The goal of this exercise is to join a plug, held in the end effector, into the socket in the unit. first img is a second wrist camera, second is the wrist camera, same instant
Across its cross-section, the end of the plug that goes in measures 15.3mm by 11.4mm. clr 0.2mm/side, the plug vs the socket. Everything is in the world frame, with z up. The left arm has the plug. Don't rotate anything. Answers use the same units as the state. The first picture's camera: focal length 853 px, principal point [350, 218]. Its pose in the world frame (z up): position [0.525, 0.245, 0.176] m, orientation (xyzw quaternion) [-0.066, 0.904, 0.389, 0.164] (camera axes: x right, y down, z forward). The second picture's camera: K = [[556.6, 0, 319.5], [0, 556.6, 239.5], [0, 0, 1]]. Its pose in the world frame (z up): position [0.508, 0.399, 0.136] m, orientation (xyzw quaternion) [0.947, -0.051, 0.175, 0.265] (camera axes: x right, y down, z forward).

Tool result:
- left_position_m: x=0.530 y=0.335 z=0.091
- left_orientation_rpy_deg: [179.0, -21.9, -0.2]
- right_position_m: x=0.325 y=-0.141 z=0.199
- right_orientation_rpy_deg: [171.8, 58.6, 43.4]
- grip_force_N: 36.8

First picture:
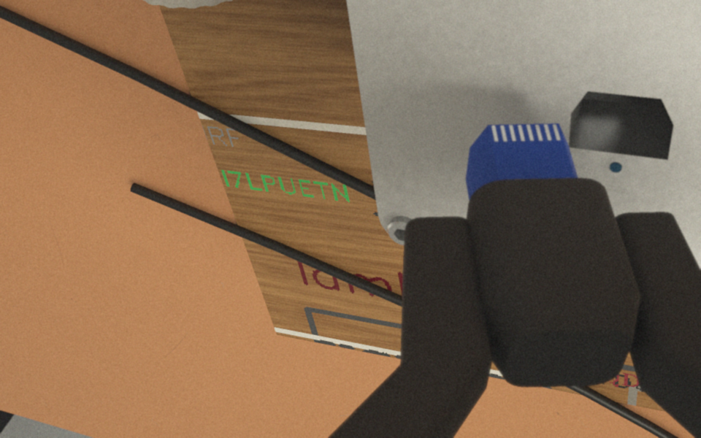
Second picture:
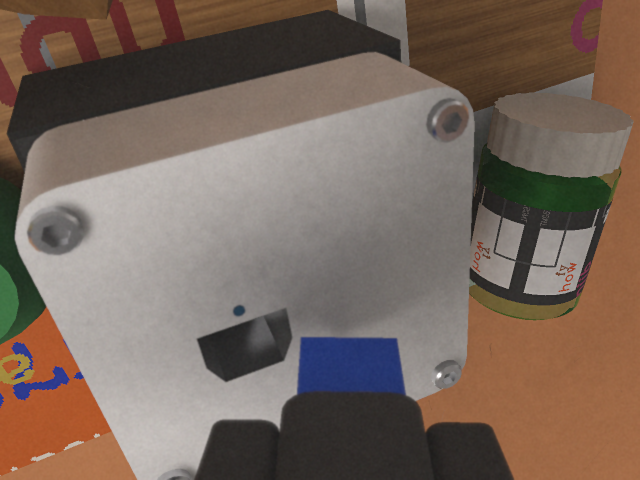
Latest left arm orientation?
[179.0, -21.9, -0.2]

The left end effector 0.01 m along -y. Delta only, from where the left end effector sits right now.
x=0.000 y=-0.010 z=0.000

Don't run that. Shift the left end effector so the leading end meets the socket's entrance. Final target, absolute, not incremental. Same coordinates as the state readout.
x=0.516 y=0.334 z=0.081
